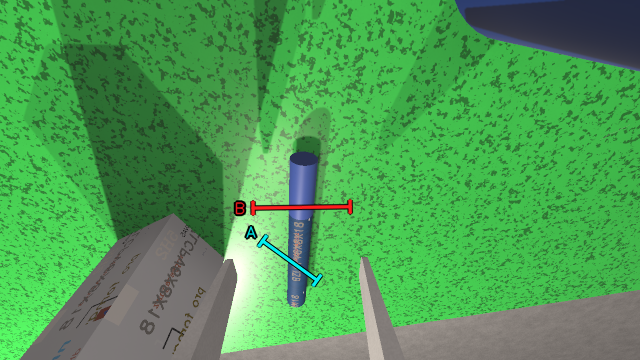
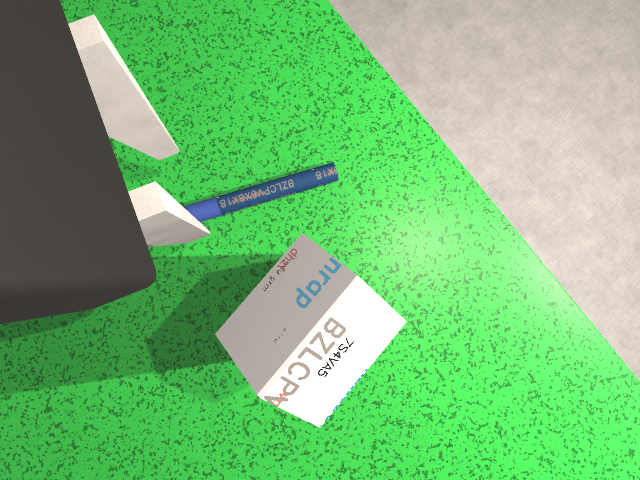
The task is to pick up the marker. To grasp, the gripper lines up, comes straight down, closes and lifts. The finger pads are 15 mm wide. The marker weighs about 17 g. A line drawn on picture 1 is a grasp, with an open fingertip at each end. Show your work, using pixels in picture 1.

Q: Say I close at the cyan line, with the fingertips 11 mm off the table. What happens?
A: Open fingertips: (262, 240) and (317, 280)
Way in: clear.
The fingers overlap it by 5 mm from their tips.
They meet a corner or a slope.
That's too steep for friction to hold.
Answer: It slips out of the fingers as they lift.
